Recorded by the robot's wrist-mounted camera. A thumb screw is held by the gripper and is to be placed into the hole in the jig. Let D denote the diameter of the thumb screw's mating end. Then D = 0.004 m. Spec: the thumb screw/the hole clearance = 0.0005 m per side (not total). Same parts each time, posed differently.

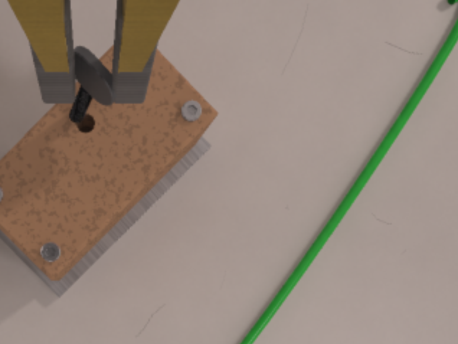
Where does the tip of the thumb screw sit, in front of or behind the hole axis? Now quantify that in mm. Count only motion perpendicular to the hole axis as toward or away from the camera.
behind, 1.9 mm
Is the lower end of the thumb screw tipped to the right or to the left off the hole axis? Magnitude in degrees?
left, 13°
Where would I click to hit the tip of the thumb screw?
[76, 116]
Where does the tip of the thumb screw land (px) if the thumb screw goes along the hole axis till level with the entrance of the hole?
[76, 117]

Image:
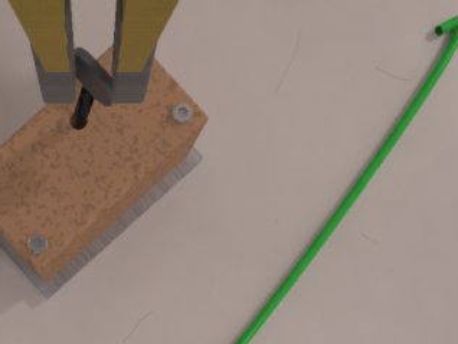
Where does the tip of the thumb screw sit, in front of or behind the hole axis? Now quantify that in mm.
behind, 0.6 mm
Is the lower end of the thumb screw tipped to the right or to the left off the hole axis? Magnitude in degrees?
left, 8°
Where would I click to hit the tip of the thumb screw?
[81, 113]
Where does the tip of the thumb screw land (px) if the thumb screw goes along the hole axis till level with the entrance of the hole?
[81, 118]

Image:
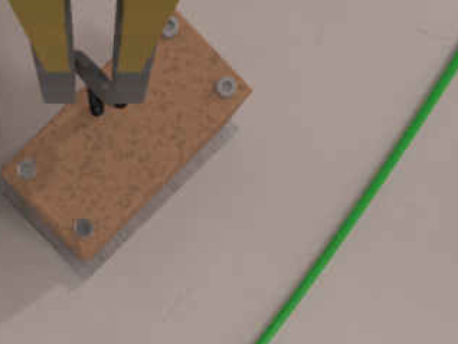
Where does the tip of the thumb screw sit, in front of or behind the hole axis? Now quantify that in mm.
in front, 3.3 mm
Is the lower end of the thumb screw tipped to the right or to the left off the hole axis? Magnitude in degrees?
right, 2°
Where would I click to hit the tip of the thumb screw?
[97, 109]
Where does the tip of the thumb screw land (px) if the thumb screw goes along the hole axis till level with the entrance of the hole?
[97, 109]

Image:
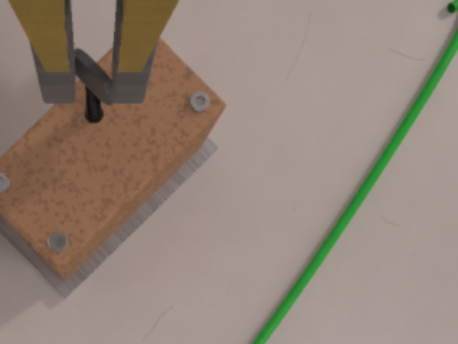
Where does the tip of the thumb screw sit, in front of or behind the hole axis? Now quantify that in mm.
behind, 0.1 mm
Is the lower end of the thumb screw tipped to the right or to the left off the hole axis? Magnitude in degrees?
0°
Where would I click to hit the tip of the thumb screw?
[93, 113]
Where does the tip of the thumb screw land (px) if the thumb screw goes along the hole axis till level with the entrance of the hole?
[93, 113]

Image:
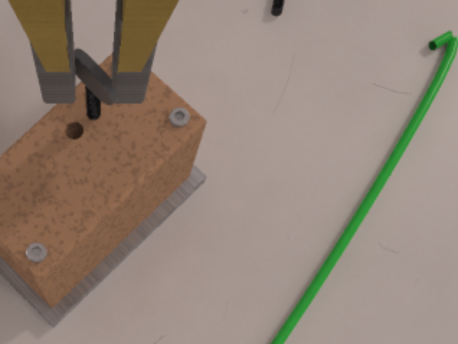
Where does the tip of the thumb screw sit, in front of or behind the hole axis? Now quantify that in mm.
behind, 3.2 mm
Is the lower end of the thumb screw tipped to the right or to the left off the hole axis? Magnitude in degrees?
left, 1°
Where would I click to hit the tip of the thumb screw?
[93, 113]
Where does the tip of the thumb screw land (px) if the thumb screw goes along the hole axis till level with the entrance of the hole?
[93, 117]
